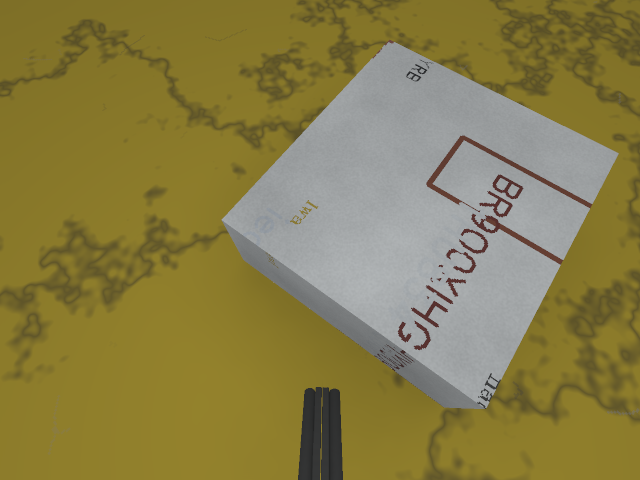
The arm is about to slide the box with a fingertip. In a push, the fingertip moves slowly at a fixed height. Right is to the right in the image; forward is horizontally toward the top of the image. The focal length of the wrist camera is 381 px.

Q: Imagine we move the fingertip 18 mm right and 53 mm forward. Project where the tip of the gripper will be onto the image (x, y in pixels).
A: (372, 240)

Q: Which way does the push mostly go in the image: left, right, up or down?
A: up

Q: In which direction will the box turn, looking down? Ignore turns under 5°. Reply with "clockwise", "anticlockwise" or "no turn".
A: clockwise

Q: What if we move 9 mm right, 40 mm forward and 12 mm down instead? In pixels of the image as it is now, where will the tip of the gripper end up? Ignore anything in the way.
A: (346, 285)

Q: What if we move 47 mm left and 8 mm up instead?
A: (154, 403)
